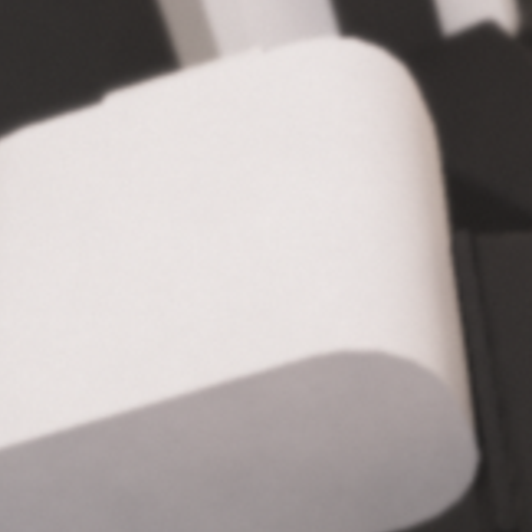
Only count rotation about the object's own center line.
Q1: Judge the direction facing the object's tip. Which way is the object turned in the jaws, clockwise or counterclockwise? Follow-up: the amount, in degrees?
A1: clockwise, 19°

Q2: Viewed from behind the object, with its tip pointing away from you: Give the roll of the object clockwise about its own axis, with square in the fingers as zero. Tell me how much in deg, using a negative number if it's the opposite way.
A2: -19

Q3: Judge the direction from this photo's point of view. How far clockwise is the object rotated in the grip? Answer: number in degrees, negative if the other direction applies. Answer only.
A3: -19

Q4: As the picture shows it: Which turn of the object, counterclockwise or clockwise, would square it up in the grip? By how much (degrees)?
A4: clockwise, 19°
